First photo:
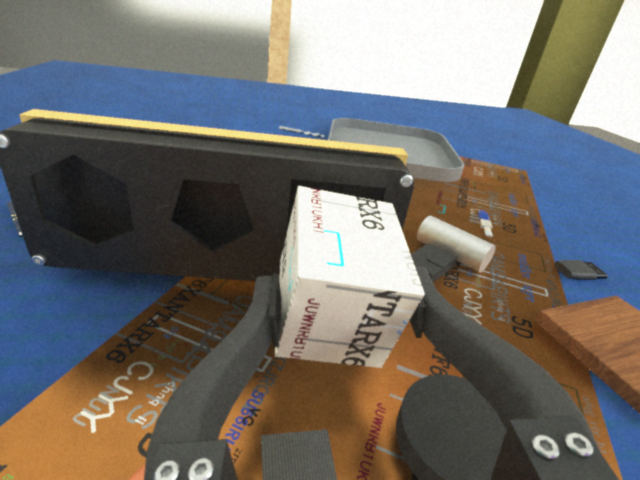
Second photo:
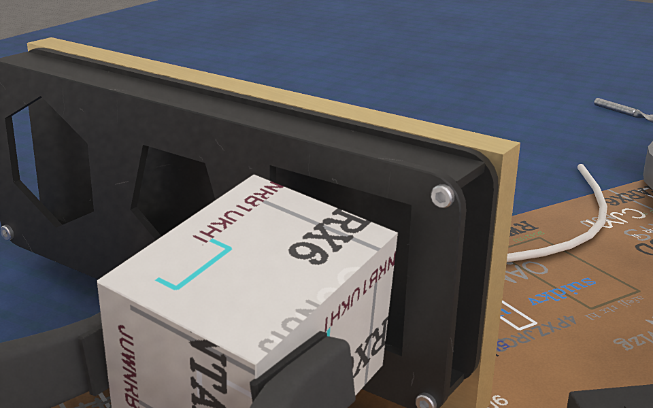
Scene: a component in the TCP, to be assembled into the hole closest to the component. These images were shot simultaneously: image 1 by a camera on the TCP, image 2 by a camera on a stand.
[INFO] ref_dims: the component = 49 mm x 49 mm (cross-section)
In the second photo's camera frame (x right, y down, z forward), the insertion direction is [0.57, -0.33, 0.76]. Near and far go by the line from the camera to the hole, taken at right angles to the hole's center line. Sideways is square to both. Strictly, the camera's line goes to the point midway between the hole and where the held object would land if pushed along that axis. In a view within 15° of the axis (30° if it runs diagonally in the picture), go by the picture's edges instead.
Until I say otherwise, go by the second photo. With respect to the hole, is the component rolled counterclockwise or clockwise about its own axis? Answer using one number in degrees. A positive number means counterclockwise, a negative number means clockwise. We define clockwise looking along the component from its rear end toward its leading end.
-7

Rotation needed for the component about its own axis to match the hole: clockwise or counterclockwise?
counterclockwise

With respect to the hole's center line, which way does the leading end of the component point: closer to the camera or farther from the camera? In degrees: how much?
closer, 4°

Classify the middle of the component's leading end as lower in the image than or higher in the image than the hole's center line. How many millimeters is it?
0.0 mm

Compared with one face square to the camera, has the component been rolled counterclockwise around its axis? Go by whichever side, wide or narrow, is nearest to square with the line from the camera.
yes

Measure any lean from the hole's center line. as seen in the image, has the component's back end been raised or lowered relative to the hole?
it's been lowered.

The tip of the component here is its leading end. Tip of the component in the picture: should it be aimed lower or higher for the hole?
lower

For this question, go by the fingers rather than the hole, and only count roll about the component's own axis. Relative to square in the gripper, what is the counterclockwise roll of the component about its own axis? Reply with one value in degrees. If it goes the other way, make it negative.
-16
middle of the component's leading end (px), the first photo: x=333, y=233
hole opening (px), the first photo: x=332, y=225
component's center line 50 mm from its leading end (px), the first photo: x=341, y=302
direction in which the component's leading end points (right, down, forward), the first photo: [-0.04, -0.61, 0.79]
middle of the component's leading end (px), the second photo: x=319, y=270
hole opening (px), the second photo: x=335, y=259
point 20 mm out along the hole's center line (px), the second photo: x=296, y=285
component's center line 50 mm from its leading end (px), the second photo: x=212, y=364
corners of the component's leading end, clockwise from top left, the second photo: x=254, y=174, x=398, y=232, x=382, y=364, x=253, y=302
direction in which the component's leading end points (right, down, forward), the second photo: [0.55, -0.44, 0.71]
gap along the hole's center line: 8.5 mm
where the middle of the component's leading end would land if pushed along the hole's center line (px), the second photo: x=335, y=259
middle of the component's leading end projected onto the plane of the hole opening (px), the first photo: x=332, y=225
